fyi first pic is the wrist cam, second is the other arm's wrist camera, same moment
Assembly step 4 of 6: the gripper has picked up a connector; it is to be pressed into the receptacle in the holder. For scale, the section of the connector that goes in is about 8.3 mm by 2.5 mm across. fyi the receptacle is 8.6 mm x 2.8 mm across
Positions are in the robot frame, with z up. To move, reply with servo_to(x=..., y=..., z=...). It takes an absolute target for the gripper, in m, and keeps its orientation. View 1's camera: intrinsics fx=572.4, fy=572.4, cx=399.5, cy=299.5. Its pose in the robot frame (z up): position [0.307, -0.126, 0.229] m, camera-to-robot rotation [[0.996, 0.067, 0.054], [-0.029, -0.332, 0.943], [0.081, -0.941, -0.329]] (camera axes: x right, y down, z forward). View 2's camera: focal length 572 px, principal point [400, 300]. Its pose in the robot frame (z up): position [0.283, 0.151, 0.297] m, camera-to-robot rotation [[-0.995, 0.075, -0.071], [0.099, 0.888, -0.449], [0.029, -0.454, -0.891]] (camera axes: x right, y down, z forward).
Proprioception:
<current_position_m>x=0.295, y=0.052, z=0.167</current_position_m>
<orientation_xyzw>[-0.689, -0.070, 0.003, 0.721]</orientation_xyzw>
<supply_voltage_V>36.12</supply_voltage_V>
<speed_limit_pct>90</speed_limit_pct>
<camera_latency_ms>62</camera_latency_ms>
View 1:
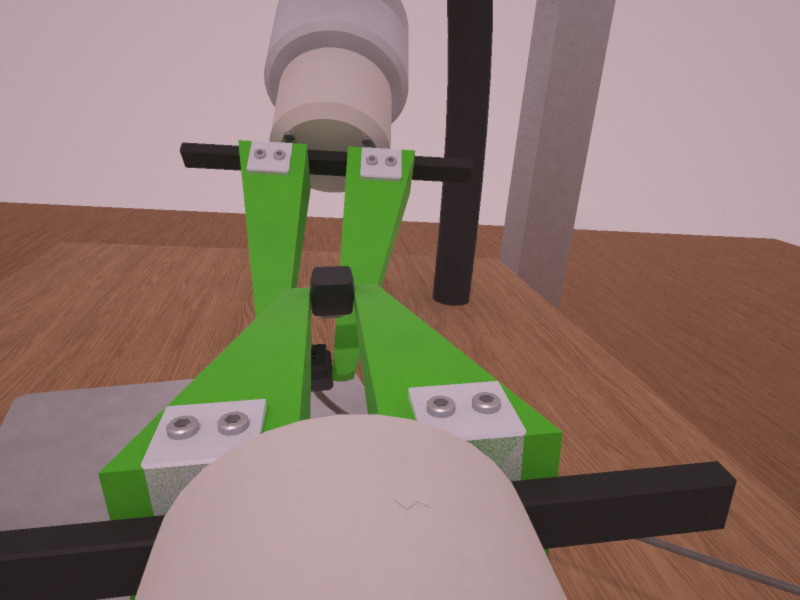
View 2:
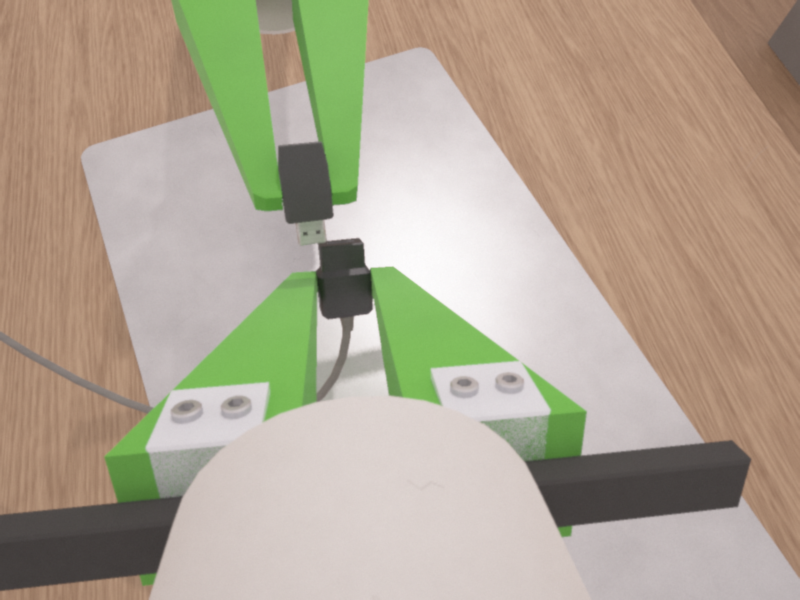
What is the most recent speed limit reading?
90%
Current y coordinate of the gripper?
0.052
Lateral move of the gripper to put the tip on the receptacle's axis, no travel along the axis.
servo_to(x=0.287, y=0.042, z=0.157)
